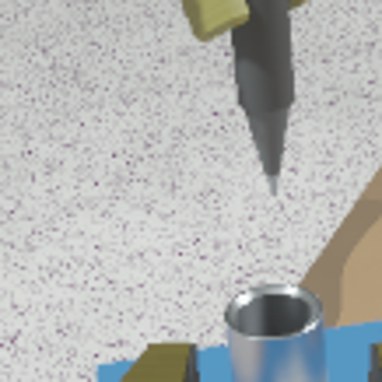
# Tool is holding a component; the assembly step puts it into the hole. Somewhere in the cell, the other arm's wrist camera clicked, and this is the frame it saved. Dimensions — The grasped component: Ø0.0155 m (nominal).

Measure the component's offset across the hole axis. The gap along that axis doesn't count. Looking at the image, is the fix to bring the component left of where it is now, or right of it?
The fix is to bring it left.
